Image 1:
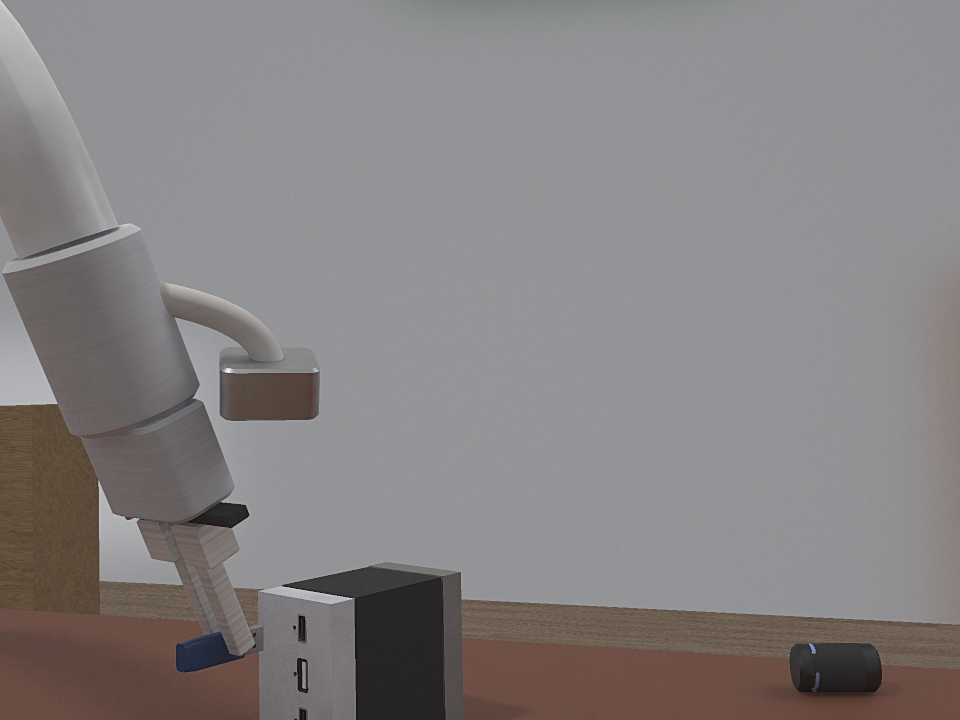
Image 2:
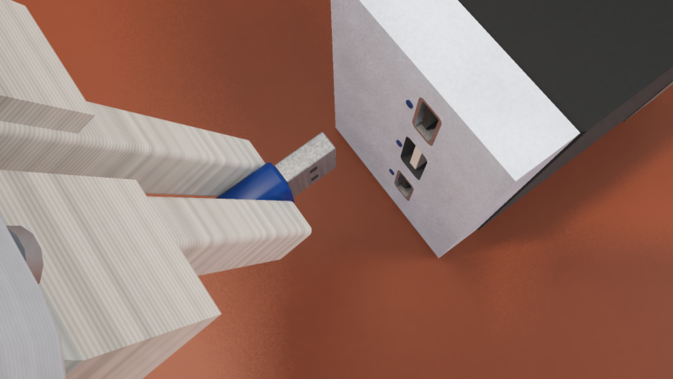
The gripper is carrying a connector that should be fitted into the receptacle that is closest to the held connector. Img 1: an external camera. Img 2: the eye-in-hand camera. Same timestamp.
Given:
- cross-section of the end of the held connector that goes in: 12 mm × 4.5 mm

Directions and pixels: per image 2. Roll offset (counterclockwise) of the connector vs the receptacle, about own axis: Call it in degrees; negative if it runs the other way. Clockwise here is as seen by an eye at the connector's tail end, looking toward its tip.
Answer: 0
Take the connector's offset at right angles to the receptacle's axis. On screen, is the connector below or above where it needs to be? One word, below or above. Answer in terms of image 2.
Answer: above
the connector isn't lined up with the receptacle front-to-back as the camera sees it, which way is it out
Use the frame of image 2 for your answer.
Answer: back, away from the camera
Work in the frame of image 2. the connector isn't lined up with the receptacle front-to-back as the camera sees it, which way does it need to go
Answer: forward, toward the camera
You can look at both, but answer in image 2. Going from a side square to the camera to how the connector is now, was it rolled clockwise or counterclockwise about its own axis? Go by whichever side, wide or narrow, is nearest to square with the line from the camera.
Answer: counterclockwise
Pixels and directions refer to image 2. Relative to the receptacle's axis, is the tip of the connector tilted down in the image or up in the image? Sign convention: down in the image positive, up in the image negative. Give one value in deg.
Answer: -1
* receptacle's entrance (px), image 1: [301, 628]
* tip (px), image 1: [260, 637]
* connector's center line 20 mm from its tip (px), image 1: [227, 646]
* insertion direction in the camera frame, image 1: [0.63, 0.01, 0.77]
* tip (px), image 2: [329, 149]
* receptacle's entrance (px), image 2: [426, 122]
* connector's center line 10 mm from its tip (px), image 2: [290, 177]
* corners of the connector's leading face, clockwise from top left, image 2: [322, 131], [336, 147], [336, 167], [324, 151]
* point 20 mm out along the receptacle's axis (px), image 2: [349, 176]
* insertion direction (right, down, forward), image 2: [0.81, -0.57, 0.16]
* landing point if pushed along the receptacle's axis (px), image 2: [403, 99]
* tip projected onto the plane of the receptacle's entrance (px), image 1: [292, 629]
